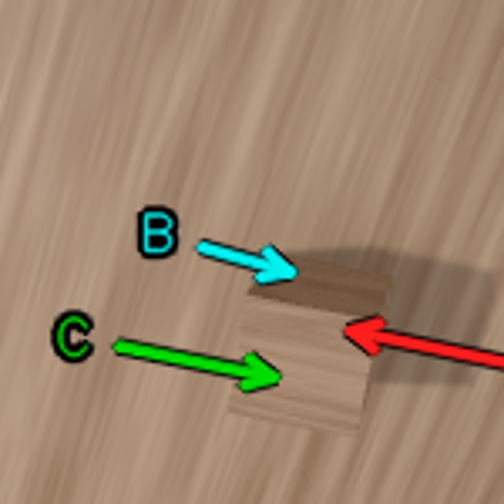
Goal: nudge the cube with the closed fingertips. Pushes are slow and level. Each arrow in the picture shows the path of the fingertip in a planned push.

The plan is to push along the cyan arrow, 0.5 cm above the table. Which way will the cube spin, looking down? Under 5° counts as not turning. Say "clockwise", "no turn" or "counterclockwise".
clockwise
